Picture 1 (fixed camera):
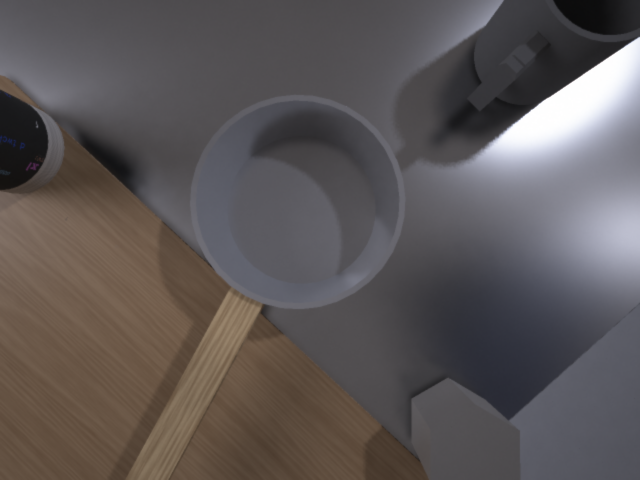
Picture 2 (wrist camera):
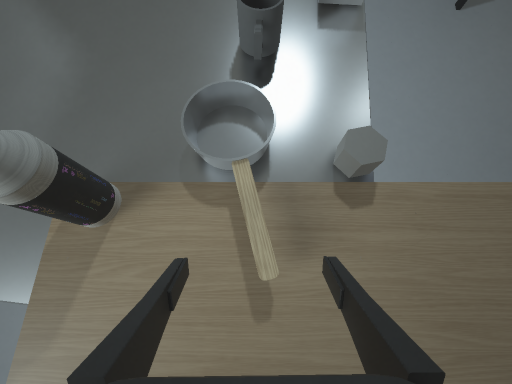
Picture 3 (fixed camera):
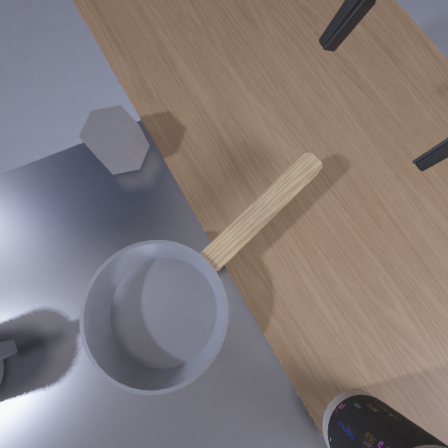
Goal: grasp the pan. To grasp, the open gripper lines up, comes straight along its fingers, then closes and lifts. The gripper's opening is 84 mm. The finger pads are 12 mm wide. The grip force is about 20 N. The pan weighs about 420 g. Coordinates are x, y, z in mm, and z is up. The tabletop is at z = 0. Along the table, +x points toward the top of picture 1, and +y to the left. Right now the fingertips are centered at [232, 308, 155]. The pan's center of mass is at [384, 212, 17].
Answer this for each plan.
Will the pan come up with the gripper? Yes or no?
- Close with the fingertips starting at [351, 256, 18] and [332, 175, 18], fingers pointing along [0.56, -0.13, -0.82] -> Yes
